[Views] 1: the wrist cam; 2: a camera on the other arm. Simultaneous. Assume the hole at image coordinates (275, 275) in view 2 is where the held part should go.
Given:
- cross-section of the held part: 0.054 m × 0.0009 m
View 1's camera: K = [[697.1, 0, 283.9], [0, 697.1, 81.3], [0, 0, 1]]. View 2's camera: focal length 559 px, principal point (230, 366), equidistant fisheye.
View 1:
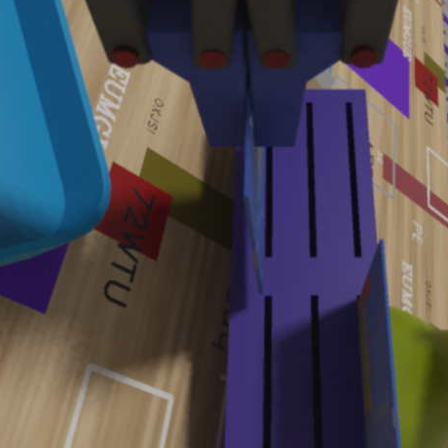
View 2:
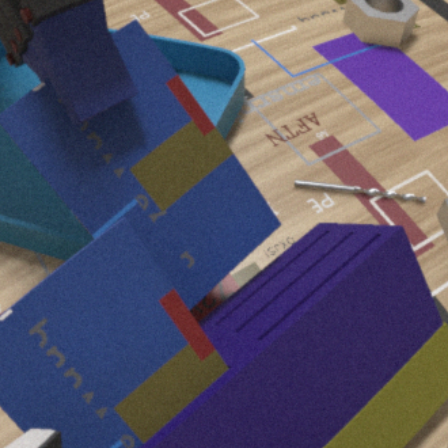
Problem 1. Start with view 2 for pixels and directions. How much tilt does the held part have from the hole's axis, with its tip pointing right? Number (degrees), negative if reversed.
4

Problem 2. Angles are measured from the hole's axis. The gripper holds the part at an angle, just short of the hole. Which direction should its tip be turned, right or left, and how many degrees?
Left, 4 degrees

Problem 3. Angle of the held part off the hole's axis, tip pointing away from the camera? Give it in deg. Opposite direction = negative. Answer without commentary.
1

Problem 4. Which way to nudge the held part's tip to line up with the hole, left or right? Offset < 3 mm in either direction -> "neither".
right

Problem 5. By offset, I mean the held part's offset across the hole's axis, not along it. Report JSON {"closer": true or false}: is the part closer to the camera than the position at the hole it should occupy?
{"closer": true}
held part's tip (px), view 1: (262, 203)
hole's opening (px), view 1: (269, 175)
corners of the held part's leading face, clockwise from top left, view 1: (262, 126), (264, 126), (262, 288), (259, 288)
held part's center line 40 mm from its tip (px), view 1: (257, 153)
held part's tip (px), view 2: (227, 274)
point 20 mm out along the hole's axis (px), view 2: (246, 227)
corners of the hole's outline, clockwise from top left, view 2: (214, 324), (326, 230), (330, 231), (217, 325)
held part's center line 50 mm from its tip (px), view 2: (137, 154)
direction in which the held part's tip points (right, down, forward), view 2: [0.55, 0.68, 0.48]
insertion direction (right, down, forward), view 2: [0.50, 0.73, 0.47]
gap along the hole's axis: 10.5 mm
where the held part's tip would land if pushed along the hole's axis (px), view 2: (243, 299)
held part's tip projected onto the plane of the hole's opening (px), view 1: (262, 215)

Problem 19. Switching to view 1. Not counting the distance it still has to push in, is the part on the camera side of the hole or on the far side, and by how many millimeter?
On the camera side, 14.0 mm.

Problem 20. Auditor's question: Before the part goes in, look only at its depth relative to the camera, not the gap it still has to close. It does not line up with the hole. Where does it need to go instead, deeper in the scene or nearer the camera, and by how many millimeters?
Deeper in the scene, 14.0 mm
